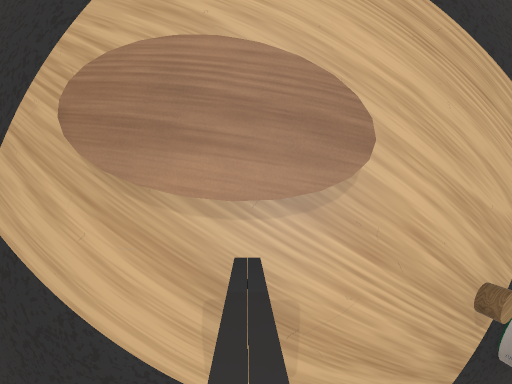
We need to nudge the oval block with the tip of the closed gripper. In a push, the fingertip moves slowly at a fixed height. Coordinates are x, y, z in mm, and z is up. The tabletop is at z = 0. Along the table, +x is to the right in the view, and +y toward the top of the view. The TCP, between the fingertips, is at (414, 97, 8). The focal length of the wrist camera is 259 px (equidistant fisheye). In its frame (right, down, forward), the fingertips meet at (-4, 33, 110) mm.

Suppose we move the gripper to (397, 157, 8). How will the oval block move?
It slides along with almost no turn.

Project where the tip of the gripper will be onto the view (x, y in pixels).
(208, 131)

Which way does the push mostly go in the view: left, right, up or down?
up

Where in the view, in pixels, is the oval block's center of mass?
(202, 114)

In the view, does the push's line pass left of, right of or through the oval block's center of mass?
Through it

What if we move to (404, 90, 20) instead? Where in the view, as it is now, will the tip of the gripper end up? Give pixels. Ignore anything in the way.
(221, 293)

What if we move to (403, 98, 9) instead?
(221, 266)

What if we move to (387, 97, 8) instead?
(186, 266)

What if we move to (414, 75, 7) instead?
(247, 313)
